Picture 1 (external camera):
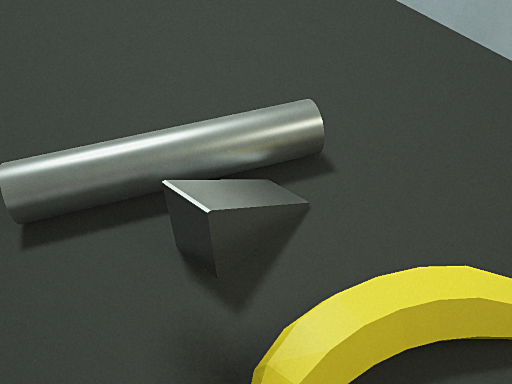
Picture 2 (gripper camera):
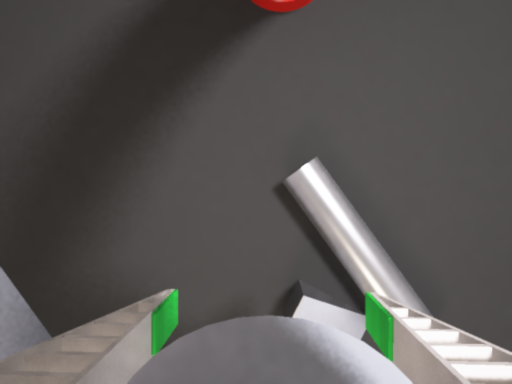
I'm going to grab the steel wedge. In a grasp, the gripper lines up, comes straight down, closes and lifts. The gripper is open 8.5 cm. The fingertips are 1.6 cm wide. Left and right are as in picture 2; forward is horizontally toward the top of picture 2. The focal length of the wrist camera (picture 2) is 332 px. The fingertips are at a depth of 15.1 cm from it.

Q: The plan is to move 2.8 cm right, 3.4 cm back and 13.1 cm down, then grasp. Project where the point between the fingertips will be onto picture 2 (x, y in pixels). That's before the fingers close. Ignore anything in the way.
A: (303, 292)

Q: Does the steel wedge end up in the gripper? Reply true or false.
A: false
